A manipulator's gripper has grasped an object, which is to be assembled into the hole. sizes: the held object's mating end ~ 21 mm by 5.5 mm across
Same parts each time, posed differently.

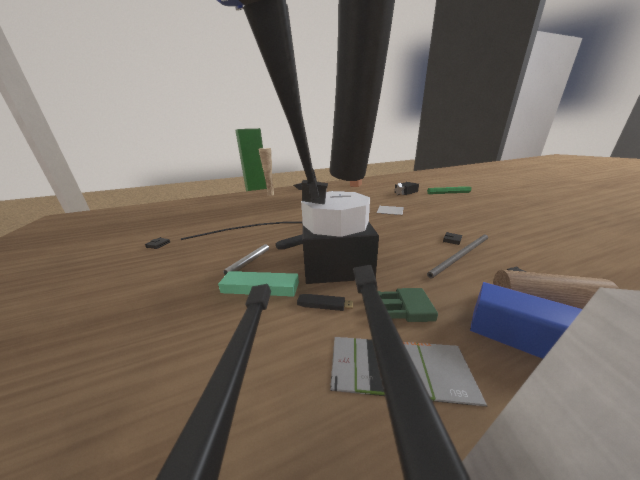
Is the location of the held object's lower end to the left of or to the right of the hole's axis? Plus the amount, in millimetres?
25.9 mm left
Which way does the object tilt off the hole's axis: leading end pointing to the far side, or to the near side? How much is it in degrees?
13° to the far side
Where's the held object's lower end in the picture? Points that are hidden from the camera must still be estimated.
x=313, y=201
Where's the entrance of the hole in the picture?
x=340, y=196
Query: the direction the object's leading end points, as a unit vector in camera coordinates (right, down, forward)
[-0.07, 0.78, 0.62]

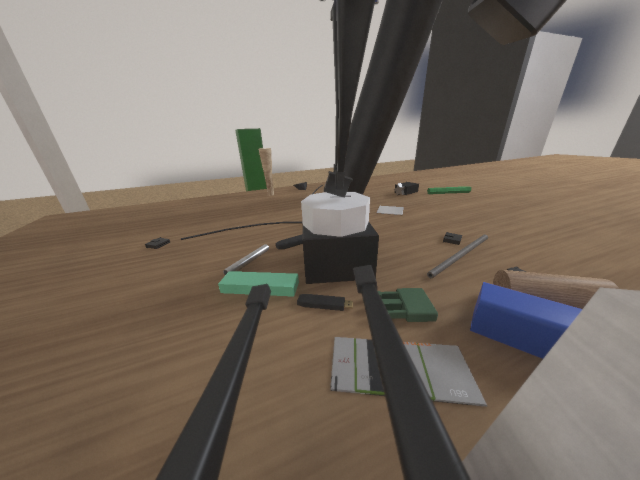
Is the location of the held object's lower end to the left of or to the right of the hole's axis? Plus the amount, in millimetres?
6.6 mm left
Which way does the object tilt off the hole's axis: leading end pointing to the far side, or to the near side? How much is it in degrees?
6° to the far side
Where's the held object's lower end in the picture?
x=333, y=193
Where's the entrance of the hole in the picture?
x=340, y=196
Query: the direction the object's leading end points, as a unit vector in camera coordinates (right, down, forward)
[-0.31, 0.79, 0.52]

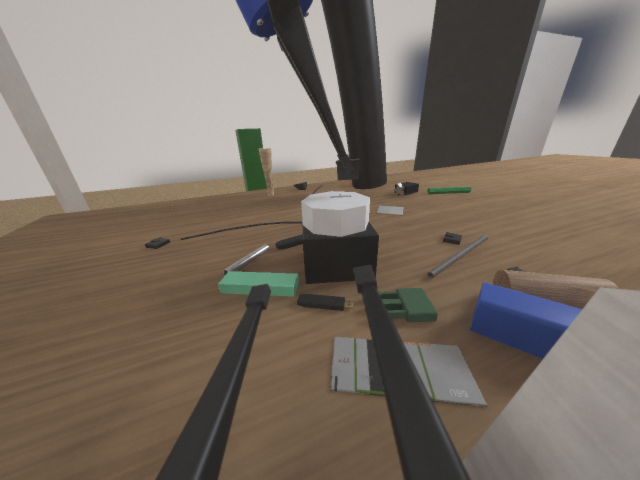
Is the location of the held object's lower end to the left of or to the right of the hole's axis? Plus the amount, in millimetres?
7.2 mm right
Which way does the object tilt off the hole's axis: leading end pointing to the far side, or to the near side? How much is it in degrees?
5° to the far side
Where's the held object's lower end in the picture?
x=348, y=179
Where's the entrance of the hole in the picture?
x=340, y=196
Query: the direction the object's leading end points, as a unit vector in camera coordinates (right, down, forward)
[0.10, 0.86, 0.50]

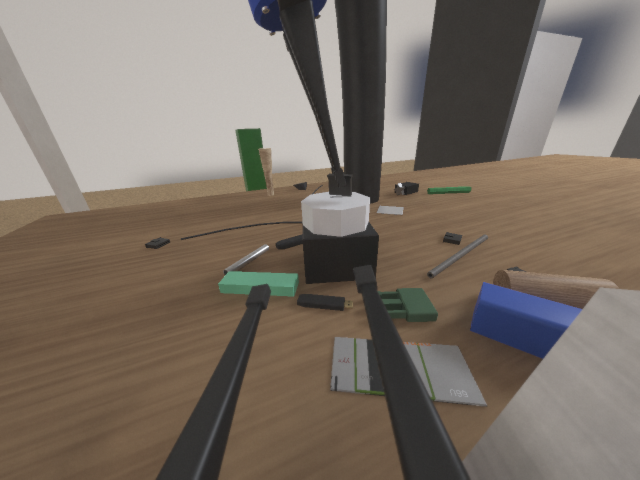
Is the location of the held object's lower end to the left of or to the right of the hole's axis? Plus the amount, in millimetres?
0.3 mm left
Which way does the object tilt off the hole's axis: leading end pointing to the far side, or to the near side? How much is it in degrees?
5° to the far side
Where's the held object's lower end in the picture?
x=340, y=194
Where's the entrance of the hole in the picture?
x=340, y=196
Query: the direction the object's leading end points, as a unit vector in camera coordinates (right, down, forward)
[0.08, 0.86, 0.50]

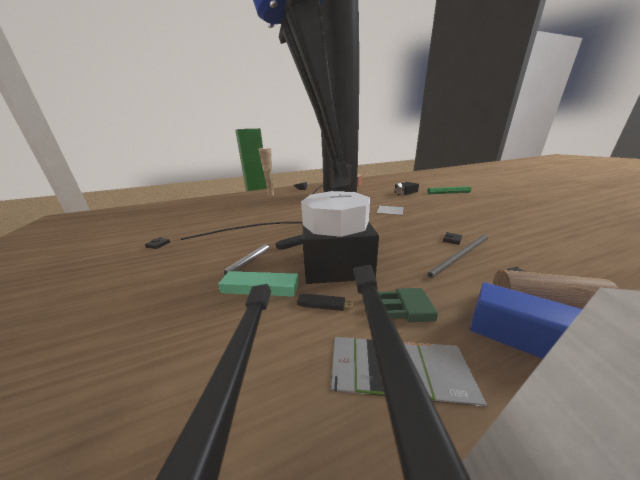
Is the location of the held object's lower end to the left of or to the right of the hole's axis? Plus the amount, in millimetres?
0.1 mm left
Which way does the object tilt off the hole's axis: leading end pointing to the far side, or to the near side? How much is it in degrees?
0°
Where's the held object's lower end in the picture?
x=340, y=185
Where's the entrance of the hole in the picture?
x=340, y=196
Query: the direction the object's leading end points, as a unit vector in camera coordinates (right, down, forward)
[0.03, 0.90, 0.43]

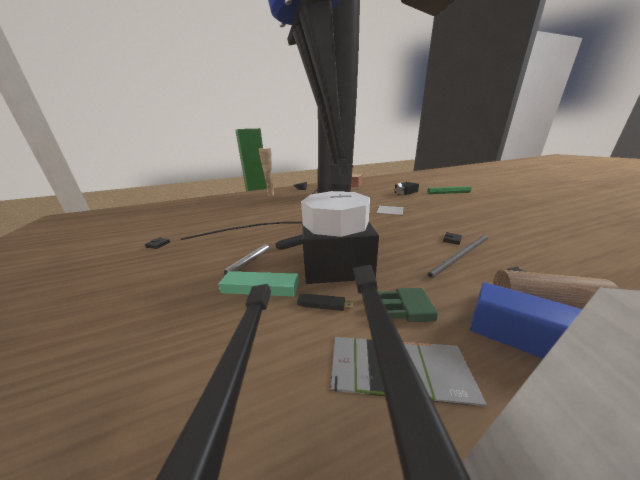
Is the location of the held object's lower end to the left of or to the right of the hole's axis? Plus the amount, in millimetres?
0.5 mm left
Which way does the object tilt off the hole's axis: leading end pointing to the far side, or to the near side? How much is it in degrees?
4° to the near side
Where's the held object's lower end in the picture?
x=340, y=184
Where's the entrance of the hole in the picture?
x=340, y=196
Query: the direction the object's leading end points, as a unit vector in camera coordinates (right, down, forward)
[-0.04, 0.93, 0.37]
